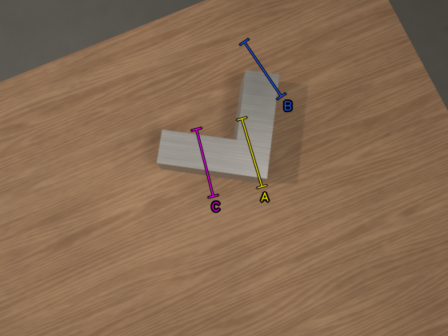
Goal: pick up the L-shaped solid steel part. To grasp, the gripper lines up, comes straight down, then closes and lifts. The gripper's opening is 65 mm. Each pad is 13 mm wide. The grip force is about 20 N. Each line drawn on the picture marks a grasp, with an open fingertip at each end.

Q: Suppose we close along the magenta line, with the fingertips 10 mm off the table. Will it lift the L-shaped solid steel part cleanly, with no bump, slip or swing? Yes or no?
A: No
